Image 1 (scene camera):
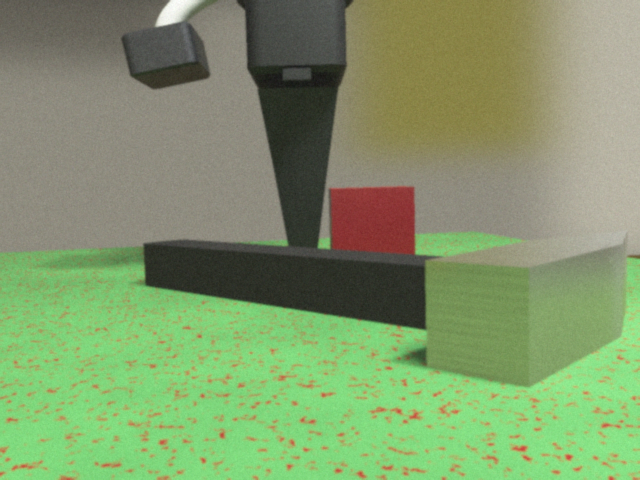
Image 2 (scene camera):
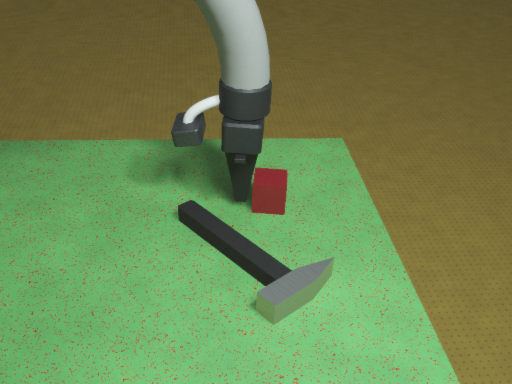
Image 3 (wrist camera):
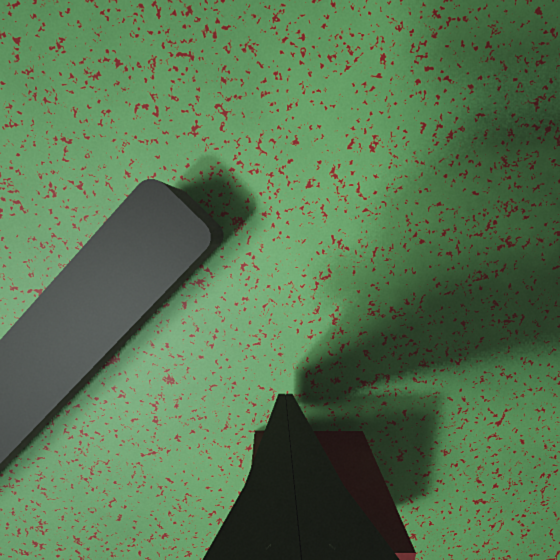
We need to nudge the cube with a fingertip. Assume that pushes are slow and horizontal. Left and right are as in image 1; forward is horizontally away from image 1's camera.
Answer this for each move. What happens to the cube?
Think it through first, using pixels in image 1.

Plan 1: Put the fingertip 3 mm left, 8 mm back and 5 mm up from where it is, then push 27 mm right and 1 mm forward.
Center of mass: [369, 226]
Path: [297, 244] to [342, 243]
Looking along the push, its line passes 18 mm right of the center of mass.
Pushing on the right turns it counterclockwise.
Answer: It slides, and turns counterclockwise by about 15° (seen from above).
